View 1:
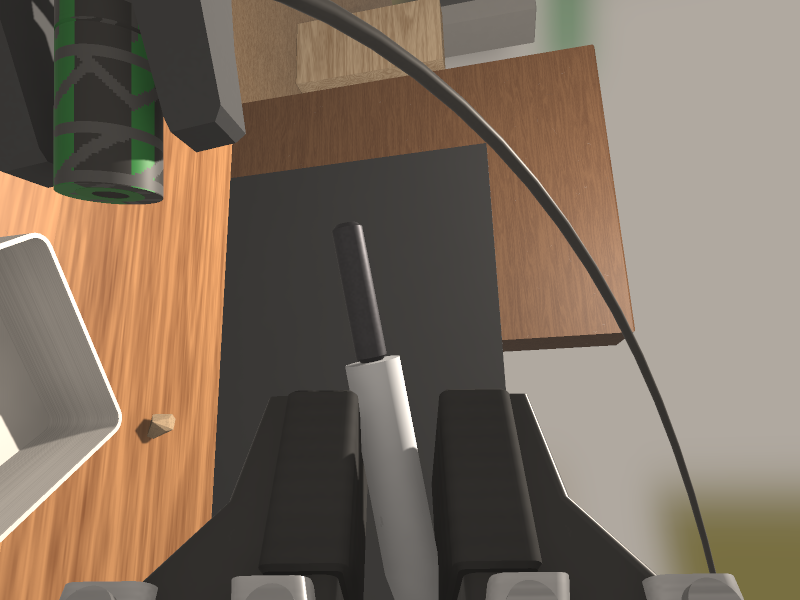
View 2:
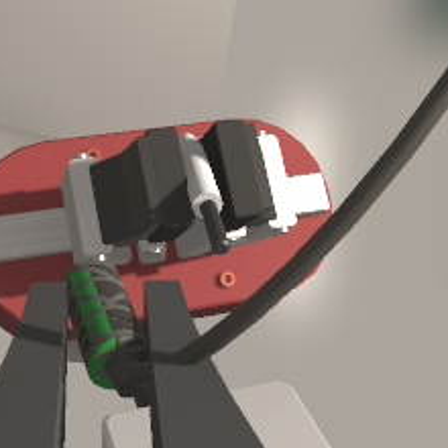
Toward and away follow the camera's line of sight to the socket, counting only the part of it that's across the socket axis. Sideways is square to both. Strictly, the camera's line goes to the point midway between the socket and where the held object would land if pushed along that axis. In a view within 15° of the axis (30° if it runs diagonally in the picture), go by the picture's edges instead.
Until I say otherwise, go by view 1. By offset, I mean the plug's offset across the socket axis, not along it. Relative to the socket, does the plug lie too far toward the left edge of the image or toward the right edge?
It lies too far toward the right edge.

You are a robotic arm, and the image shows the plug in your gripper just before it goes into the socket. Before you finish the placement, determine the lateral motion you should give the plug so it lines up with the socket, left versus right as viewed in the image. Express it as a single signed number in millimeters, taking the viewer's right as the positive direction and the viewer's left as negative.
-28.7 mm

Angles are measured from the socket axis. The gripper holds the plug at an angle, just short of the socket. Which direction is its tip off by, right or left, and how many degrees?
Left, 9.9 degrees

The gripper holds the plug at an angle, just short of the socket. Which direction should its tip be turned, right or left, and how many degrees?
Right, 9.9 degrees

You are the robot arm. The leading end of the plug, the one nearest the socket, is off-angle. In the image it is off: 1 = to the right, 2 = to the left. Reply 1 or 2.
2
